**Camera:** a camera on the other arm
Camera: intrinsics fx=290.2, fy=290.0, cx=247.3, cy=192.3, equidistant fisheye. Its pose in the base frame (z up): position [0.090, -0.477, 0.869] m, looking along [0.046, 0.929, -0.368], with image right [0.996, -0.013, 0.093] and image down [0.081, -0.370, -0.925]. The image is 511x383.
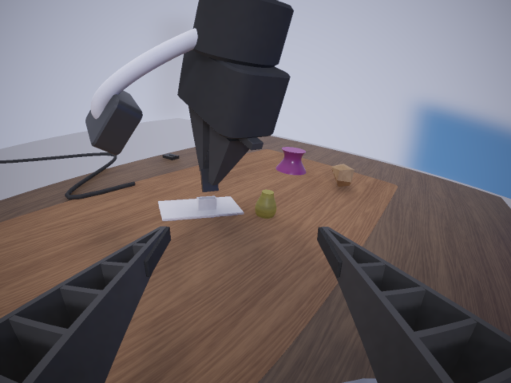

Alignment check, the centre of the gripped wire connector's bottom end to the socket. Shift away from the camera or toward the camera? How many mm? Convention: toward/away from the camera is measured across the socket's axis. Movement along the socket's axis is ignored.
Unclear from this view: probably between 1.0 mm toward and 10.0 mm away. A closer look or another angle would help.
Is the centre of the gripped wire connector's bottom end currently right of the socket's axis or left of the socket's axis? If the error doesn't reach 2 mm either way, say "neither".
right
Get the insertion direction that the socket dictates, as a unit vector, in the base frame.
[0.00, 0.00, -1.00]
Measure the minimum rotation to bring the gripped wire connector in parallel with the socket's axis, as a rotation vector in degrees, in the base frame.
[16, 9, 0]
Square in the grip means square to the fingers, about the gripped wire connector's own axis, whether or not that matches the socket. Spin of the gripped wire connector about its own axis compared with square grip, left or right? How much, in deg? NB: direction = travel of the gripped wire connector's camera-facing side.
Unclear from this view: probably between 39.0 degrees left and 10.0 degrees left. I'd look again from closer, or from another side.
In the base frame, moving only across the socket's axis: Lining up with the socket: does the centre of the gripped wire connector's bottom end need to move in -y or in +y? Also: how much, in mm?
Can't tell exactly from this view: somewhere between 1.0 mm -y and 9.0 mm +y. A closer look or another angle would help.
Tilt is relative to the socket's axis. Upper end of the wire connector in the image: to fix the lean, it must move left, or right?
right
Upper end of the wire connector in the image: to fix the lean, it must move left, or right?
right
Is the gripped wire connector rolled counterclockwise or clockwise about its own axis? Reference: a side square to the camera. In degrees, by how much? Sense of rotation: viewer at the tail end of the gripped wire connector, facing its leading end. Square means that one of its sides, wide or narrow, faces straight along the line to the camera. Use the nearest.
Can't tell exactly from this view: probably between 7.0 degrees counterclockwise and 36.0 degrees counterclockwise. I'd look again from closer, or from another side.
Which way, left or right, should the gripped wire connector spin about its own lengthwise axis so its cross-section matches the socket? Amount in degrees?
Can't tell exactly from this view: probably between 28.0 degrees left and 2.0 degrees right. I'd look again from closer, or from another side.
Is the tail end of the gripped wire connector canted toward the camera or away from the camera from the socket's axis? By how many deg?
away, 17.2 degrees
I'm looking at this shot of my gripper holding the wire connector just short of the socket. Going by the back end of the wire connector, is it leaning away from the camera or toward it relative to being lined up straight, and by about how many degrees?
Away from the camera, 17.2°
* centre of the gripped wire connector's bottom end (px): [210, 191]
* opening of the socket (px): [206, 198]
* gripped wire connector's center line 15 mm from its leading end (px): [209, 175]
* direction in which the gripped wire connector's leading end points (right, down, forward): [0.07, 0.99, 0.10]
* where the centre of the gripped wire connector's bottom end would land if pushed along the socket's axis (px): [210, 198]
